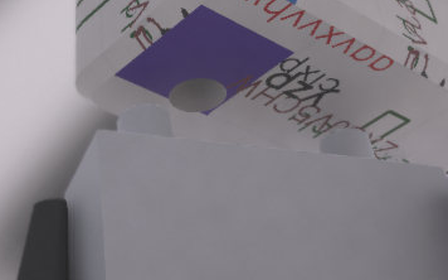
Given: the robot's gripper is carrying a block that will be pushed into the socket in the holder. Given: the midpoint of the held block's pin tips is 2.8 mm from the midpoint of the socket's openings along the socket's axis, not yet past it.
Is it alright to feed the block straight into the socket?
Not yet. Tilt the block's tail end 2° left, pivoting on its leading end. Twist it 20° clockwise, as seen from its tail end. Shift the block 3.6 mm right and 6.1 mm to the far side. Then slide it straight in.

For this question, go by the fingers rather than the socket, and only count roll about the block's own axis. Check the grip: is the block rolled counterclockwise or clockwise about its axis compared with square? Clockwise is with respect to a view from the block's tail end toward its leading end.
Clockwise
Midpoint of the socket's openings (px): (274, 130)
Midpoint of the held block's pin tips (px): (247, 128)
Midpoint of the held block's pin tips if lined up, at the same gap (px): (278, 148)
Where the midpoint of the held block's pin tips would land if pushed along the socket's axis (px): (244, 110)
